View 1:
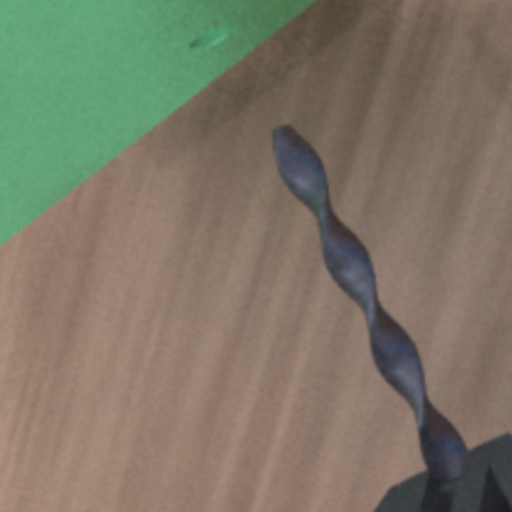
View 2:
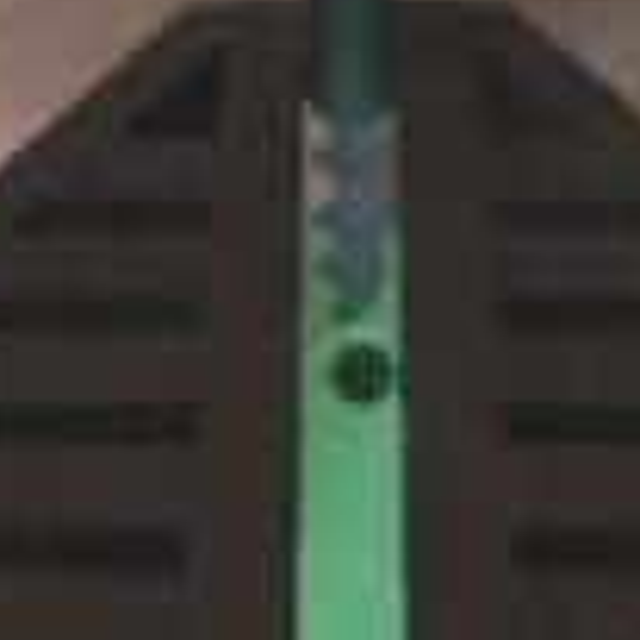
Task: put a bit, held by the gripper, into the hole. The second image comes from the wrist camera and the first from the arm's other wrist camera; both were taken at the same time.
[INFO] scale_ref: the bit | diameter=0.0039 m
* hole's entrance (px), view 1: (213, 37)
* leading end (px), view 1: (281, 128)
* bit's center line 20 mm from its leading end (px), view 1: (377, 319)
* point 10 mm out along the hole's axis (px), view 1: (266, 126)
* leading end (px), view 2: (350, 295)
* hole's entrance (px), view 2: (362, 369)
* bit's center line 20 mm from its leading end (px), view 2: (349, 193)
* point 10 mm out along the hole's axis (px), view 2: (349, 331)
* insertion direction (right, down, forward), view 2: [0.11, 0.33, 0.94]
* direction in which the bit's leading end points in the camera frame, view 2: [0.03, 0.33, 0.94]
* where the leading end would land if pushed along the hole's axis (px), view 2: (364, 337)
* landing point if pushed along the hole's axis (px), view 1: (226, 36)
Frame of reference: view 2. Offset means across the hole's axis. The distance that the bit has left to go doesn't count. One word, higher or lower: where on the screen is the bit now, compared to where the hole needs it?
higher
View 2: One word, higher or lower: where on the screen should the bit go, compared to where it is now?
lower
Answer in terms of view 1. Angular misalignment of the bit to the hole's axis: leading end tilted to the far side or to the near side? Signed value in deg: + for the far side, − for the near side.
-3
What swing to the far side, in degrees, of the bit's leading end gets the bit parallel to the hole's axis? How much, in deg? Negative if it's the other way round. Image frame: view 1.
3
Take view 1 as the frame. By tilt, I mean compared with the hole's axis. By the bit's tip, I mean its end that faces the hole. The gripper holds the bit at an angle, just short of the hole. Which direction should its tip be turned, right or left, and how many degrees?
Left, 4 degrees
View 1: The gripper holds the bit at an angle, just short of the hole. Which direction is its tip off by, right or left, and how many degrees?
Right, 4 degrees
